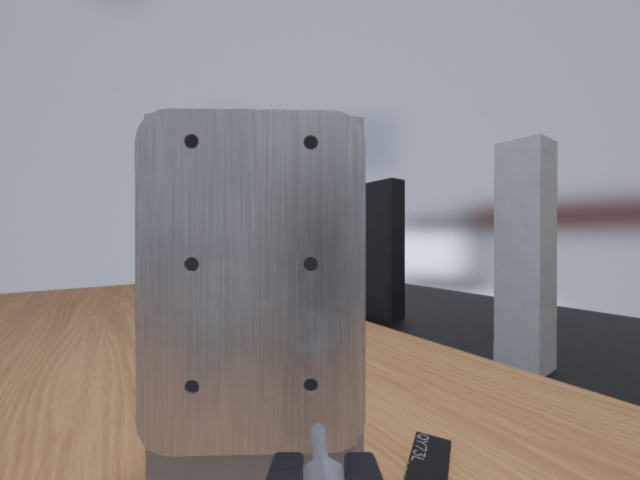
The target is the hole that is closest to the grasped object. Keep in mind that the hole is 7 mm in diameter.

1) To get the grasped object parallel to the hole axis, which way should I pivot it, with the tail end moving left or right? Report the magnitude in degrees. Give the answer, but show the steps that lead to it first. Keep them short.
Tip at (317, 429)
20 mm back along its center line: (321, 467)
If it were straight, that would be at (319, 468)
The difference has a component of 2.0 px right
At about 3.2 px/mm, that's 2.0 / 3.2 = 0.6 mm
Its tail end leans asin(0.6 / 20) = 2° that way, so its tip points left
Final answer: left, 2°
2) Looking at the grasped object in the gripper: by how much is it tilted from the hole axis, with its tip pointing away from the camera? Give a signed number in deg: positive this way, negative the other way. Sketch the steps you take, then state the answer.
If it were straight, the grasped object would be seen about 32° from end-on
It's seen about 31° from end-on
Its tail end leans 32 - 31 = 1° closer to the camera, so its tip points farther from the camera
Final answer: 1
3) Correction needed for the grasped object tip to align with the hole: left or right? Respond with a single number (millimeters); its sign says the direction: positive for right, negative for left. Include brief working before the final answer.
Tip at (317, 429), hole at (310, 385)
Gap along the axis ≈ 32.5 mm
Pushed straight in, it lands at (316, 387)
Its miss has a component of 5.4 px right
Scale that way ≈ 2.08 px/mm
Offset = 5.4 / 2.08 = 2.6 mm
Final answer: -2.6
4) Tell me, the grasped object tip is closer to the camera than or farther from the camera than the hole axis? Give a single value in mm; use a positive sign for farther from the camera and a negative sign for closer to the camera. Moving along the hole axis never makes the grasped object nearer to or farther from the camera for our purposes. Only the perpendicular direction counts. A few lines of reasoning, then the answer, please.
Tip at (317, 429), hole at (310, 385)
Gap along the axis ≈ 32.5 mm
Pushed straight in, it lands at (316, 387)
Its miss has a component of 2.5 px farther from the camera
Scale that way ≈ 2.07 px/mm
Offset = 2.5 / 2.07 = 1.2 mm
Final answer: 1.2
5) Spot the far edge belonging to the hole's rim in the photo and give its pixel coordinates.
(310, 392)
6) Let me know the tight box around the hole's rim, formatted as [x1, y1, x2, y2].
[303, 378, 318, 392]
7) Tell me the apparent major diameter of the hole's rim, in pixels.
15 px
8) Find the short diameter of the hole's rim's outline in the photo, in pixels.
14 px
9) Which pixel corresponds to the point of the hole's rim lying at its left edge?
(303, 385)
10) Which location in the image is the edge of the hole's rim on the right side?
(318, 385)
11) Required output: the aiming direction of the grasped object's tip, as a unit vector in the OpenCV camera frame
[-0.06, 0.02, 1.00]
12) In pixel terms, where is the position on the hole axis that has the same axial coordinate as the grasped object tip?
(310, 426)
